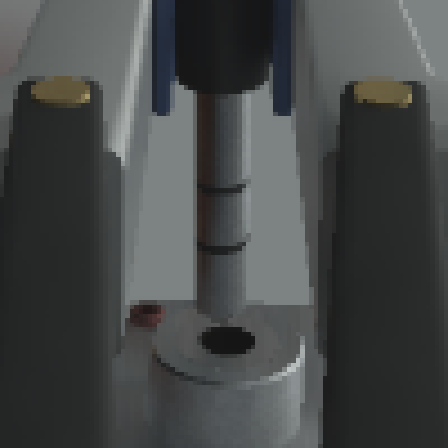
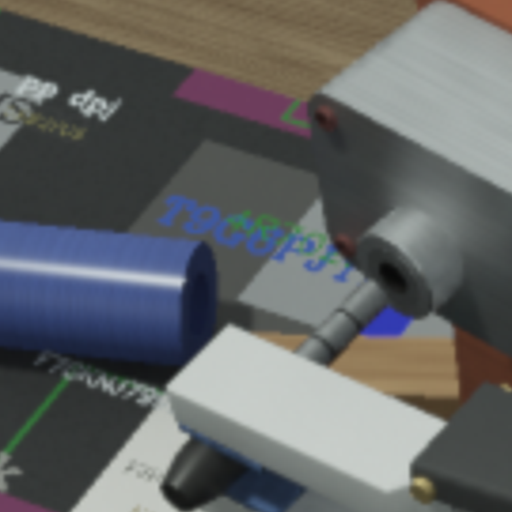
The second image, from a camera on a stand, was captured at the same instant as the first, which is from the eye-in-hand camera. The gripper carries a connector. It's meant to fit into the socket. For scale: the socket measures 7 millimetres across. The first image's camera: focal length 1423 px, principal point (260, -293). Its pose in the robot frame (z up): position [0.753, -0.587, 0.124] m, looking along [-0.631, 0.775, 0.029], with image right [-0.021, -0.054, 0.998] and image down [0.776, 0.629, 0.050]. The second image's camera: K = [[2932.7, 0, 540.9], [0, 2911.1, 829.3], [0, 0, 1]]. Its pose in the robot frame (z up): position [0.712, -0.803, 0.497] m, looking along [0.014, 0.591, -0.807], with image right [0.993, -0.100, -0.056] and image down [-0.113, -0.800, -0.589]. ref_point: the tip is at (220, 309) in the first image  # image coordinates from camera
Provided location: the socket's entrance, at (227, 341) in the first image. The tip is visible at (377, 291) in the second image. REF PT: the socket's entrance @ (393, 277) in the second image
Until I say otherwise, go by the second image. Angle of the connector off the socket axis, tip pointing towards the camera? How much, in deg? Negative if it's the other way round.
-1
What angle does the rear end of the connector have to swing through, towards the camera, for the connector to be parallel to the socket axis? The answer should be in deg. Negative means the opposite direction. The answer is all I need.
-1
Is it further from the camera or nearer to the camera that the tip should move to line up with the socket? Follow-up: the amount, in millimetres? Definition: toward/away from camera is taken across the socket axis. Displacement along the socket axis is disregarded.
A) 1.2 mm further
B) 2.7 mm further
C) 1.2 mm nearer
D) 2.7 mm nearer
C
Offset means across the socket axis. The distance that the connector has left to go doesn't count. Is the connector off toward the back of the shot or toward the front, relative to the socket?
Toward the back
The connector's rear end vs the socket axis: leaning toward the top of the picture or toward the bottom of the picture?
down
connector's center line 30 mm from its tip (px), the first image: (222, 74)
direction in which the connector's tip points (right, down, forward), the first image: [-0.01, 0.99, 0.17]
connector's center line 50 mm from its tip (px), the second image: (204, 468)
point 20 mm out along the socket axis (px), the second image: (318, 339)
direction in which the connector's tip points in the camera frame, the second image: [0.58, -0.70, 0.42]
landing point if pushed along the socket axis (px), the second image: (391, 280)
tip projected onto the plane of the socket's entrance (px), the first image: (218, 337)
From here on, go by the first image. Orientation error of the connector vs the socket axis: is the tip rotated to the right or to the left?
right
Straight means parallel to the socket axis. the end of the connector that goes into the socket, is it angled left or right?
right
